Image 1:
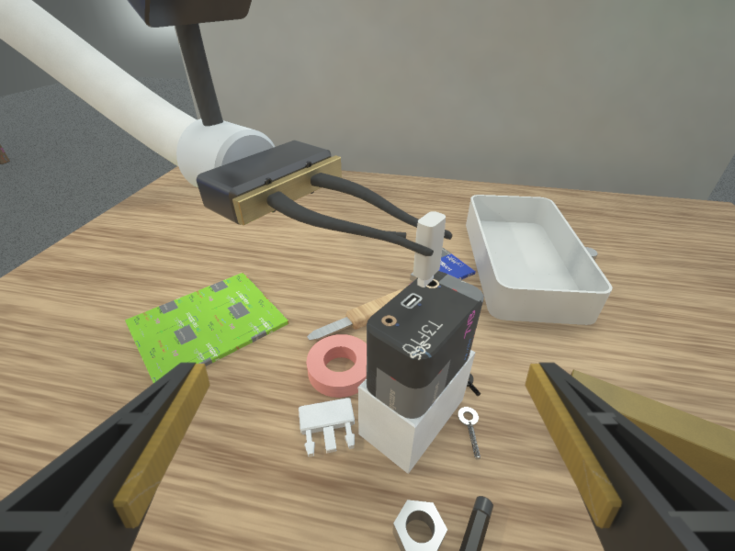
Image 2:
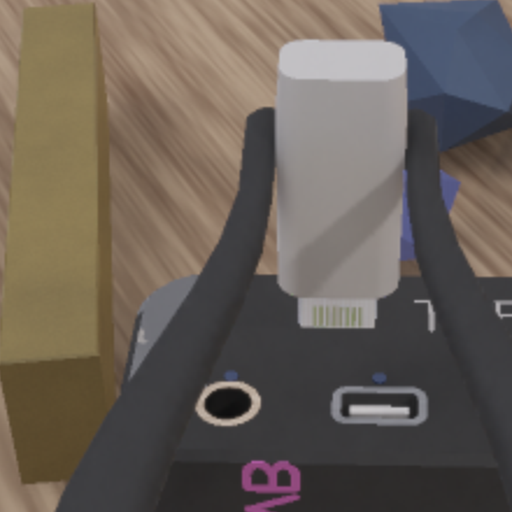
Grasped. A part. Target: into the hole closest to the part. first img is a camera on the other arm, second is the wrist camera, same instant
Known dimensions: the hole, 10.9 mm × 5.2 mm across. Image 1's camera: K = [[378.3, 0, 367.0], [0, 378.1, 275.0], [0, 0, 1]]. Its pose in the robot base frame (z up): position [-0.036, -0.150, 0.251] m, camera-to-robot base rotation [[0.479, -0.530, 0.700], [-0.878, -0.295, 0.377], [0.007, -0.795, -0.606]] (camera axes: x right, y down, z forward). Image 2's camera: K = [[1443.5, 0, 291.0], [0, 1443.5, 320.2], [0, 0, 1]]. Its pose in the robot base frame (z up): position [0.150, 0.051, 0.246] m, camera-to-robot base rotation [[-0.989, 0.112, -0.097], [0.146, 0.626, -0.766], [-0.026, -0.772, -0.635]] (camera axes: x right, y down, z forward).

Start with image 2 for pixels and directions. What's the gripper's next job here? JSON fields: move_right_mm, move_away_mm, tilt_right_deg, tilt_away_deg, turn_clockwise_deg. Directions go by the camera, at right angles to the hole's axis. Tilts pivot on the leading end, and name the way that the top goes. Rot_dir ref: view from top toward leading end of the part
{"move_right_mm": 5.9, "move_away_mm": -4.1, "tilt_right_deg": -1, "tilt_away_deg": 0, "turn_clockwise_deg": 1}

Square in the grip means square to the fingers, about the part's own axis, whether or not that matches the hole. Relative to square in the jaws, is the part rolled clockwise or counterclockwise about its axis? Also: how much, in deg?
0 deg
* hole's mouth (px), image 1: (411, 300)
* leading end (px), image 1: (425, 282)
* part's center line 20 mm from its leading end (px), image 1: (428, 252)
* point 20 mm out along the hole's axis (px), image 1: (414, 273)
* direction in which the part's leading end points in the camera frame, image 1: [0.01, 0.79, 0.61]
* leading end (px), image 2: (337, 318)
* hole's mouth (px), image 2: (379, 405)
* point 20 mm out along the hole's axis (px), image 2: (381, 293)
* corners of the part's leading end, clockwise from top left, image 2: (300, 307), (374, 308), (375, 329), (299, 328)
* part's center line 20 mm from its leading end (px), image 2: (339, 198)
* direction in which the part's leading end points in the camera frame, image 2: [0.01, 0.77, 0.64]
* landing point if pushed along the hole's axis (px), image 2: (337, 385)
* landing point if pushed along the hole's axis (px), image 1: (423, 298)

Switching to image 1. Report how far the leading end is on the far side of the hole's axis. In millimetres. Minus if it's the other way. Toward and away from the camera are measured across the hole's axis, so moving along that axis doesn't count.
3.1
